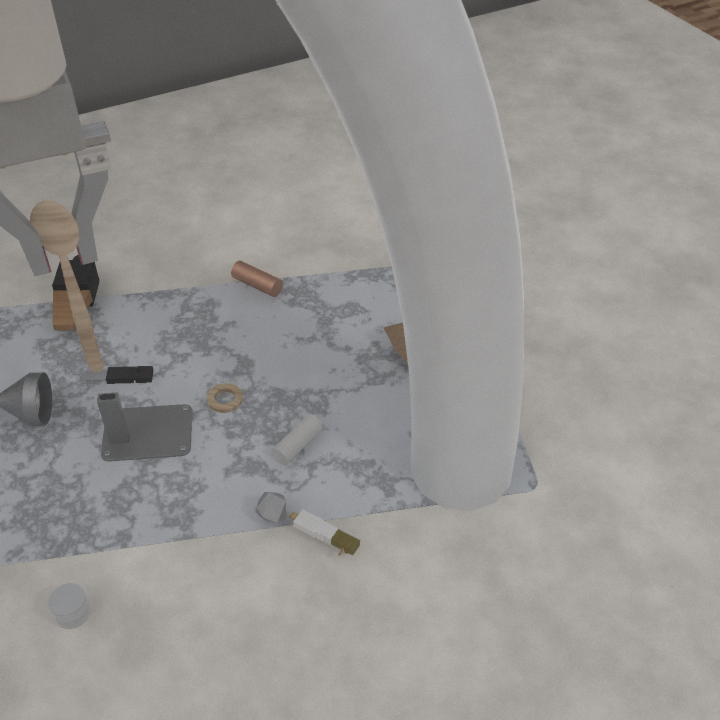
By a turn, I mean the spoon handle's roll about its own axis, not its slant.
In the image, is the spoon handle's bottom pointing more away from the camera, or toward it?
Away
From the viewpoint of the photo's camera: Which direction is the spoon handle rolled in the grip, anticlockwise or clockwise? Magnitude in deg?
16 degrees clockwise
